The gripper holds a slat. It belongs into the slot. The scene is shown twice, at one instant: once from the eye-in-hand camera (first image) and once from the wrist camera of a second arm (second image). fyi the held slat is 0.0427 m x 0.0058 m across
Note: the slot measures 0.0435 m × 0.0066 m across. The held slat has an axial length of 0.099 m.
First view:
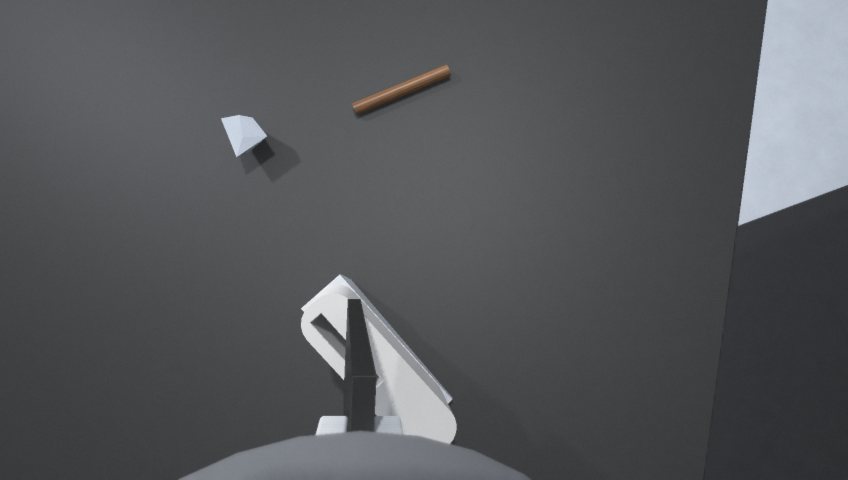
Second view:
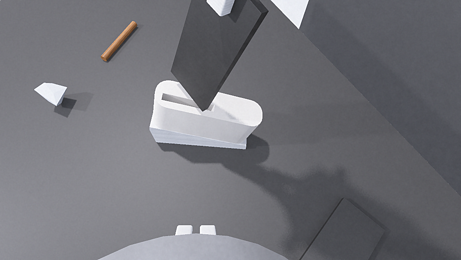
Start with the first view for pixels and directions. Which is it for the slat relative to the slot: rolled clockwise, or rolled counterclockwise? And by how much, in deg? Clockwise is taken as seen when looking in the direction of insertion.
clockwise, 43.8°

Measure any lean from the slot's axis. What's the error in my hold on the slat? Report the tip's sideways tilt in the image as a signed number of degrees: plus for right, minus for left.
-2.9°

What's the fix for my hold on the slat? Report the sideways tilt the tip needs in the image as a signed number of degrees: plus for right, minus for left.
2.9°

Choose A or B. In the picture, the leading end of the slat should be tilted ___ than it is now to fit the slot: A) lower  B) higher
A

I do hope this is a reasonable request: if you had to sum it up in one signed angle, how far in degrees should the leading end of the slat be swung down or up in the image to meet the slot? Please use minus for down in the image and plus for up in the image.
-3.2°

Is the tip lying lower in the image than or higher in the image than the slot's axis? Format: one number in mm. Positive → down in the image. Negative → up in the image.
-5

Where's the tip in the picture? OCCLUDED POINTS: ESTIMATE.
(352, 345)

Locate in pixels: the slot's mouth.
(347, 352)

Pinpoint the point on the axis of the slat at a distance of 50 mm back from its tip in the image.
(355, 387)

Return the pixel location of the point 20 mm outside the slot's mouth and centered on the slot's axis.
(345, 363)

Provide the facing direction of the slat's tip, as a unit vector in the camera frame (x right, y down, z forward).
[-0.17, -0.06, 0.98]

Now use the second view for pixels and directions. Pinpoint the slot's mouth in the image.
(188, 102)

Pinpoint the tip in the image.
(189, 90)

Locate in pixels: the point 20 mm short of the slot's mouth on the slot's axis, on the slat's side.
(192, 88)

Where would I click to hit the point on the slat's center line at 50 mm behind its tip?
(207, 48)

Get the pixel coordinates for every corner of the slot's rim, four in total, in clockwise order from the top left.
(163, 92), (214, 104), (213, 111), (161, 99)

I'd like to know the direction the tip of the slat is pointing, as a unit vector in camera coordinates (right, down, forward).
[-0.37, 0.41, 0.83]

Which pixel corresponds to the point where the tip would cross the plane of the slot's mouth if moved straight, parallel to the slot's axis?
(187, 96)

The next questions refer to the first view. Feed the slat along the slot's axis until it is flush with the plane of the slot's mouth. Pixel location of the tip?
(352, 341)

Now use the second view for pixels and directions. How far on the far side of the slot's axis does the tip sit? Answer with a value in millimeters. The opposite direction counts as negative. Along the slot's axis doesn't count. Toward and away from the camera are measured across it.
5

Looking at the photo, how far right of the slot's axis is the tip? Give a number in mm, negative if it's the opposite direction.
-3

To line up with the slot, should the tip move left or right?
right
